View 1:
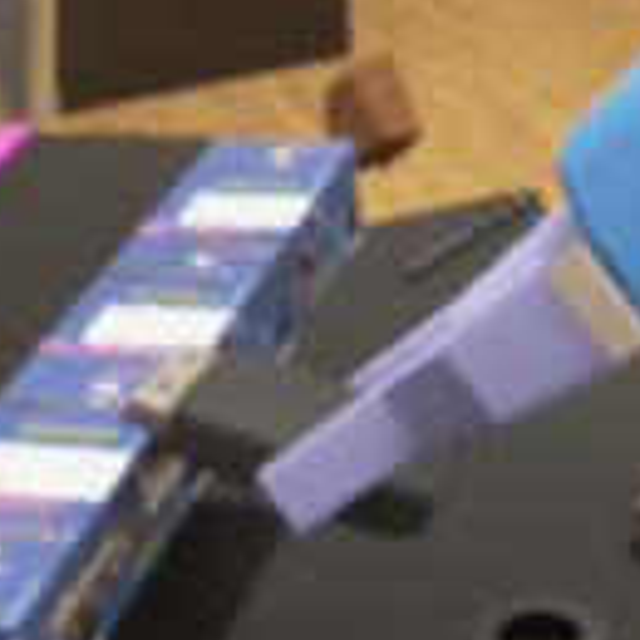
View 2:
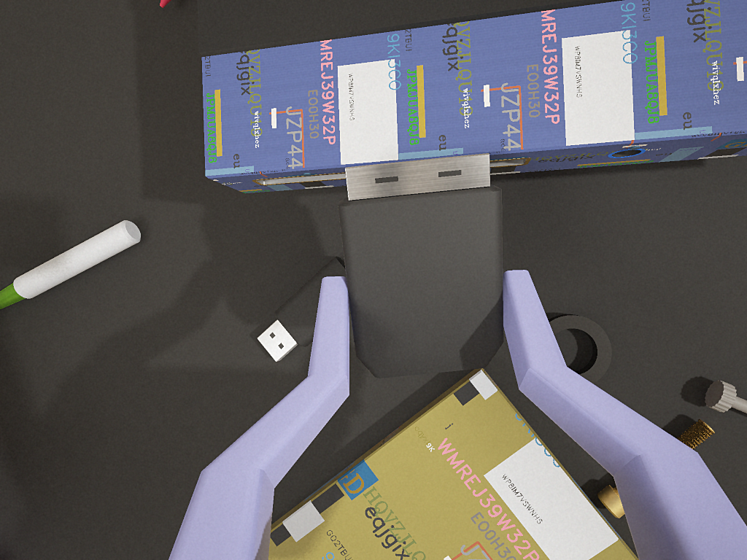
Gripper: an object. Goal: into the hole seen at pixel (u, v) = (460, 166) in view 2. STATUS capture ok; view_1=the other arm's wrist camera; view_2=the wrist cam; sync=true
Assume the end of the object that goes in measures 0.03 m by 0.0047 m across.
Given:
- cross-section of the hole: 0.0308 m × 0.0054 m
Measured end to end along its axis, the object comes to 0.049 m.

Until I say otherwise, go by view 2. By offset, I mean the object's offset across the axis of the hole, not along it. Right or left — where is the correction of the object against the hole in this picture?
Right

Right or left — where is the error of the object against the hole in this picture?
Left

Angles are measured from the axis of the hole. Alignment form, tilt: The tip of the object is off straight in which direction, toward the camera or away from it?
The tip is off straight by 19.4° toward the camera.

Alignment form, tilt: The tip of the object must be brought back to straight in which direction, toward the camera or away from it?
The tip must be brought back 19.4° away from the camera.

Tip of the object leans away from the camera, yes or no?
No

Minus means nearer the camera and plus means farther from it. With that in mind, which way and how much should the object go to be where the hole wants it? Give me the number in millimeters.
+20.2 mm
